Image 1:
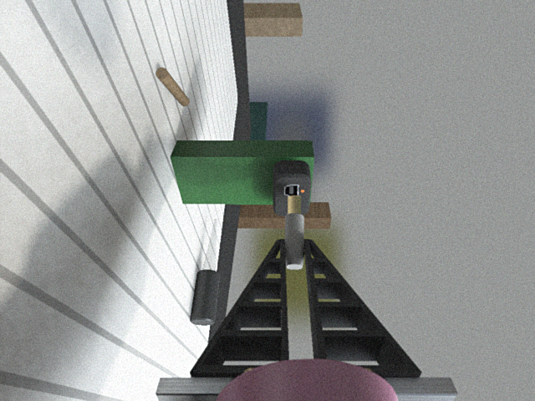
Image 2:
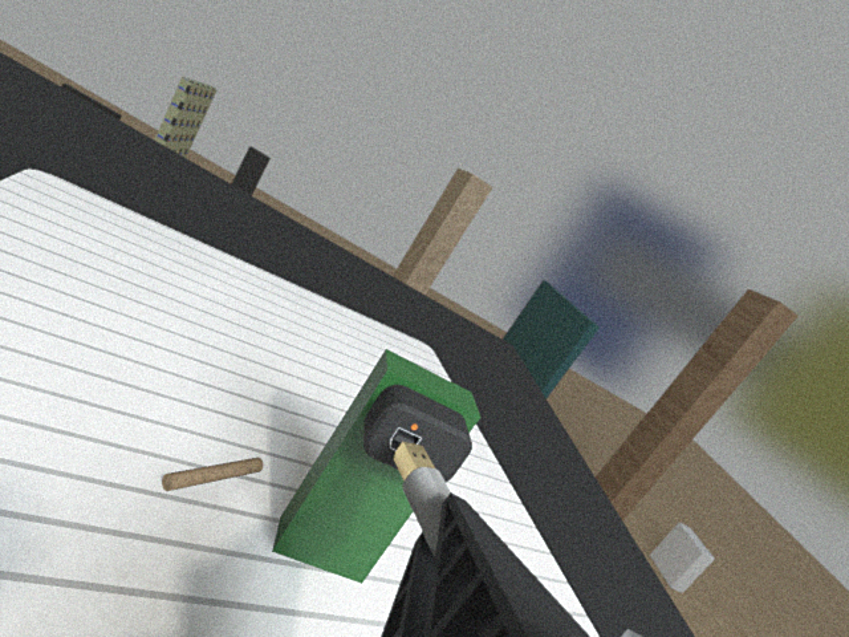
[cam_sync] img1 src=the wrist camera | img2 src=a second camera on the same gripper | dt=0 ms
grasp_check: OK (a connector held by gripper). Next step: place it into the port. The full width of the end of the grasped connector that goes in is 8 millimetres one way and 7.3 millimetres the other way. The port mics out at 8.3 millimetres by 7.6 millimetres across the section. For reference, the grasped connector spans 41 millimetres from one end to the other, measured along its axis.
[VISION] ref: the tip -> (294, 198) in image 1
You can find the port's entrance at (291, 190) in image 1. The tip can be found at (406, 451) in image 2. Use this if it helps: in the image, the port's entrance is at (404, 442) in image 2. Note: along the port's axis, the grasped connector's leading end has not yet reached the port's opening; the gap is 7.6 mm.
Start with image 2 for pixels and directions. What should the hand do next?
Tilt the connector's tail end 15.9 degrees left and 13.1 degrees toward the camera, pivoting on its tip. Move the connector 1 mm away from the camera. Then slide it straight in.
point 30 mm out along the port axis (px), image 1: (293, 226)
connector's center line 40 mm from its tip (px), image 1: (294, 264)
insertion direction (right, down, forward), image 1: [0.01, -0.68, 0.73]
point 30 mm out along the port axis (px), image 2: (410, 503)
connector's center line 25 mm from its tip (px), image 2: (438, 513)
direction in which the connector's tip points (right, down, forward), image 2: [-0.40, -0.51, 0.76]
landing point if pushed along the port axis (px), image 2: (405, 438)
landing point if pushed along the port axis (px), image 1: (293, 190)
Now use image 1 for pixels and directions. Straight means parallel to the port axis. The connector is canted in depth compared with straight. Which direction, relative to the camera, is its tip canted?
Toward the camera
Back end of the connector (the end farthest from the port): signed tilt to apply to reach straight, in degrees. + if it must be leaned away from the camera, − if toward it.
-20.4°
